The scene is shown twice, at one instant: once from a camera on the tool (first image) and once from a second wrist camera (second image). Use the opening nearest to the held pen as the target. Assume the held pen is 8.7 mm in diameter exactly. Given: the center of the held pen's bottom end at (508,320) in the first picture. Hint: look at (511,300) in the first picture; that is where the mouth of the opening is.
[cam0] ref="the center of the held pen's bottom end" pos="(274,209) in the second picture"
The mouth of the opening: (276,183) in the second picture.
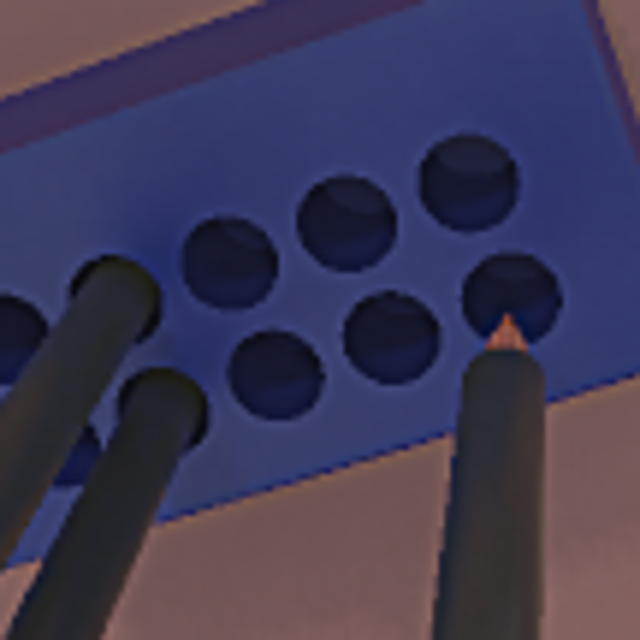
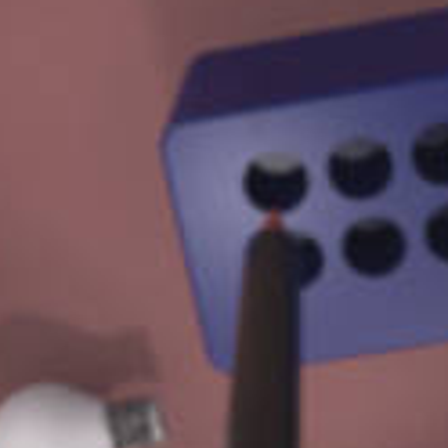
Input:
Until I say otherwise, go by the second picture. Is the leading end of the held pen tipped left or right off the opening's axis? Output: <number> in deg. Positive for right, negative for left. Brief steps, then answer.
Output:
Leading end at (274,209)
50 mm back along its center line: (268,343)
If it were straight, that would be at (266,341)
The difference has a component of 1.3 px right
At about 7.71 px/mm, that's 1.3 / 7.71 = 0.2 mm
Its rear end leans asin(0.2 / 50) = 0° that way
So: 0
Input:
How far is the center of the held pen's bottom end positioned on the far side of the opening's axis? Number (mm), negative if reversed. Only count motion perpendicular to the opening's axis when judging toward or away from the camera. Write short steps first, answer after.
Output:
The second picture: leading end at (274,209), opening at (276,183)
The first picture: leading end at (508,320), opening at (511,300)
Let g be the gap along the axis, d the offset away from the second picture's camera, and s the offset to the right in the second picture
s ≈ 0.0 mm
In the second picture it looks 4.4 mm out along the axis: 0.32 g + 0.95 d = 4.4
In the first picture it looks 2.3 mm out along the axis: 0.33 g - 0.93 d + 0.13 s = 2.3
Solving: g = 10.3 mm, d = 1.2 mm
So: 1.2
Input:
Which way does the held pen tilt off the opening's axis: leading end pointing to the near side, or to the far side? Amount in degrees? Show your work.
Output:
Leading end at (274,209)
50 mm back along its center line: (268,343)
If it were straight, that would be at (266,341)
The difference has a component of 1.3 px to the far side
At about 6.98 px/mm, that's 1.3 / 6.98 = 0.2 mm
Its rear end leans asin(0.2 / 50) = 0° that way
So: 0 degrees
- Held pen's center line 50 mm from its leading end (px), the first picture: (494,516)
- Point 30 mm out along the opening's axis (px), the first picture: (505,398)
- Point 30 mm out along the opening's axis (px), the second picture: (272,246)
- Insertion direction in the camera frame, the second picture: [0.03, -0.32, 0.95]
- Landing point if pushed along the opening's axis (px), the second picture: (275,189)
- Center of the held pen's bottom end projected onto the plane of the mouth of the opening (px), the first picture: (510,290)
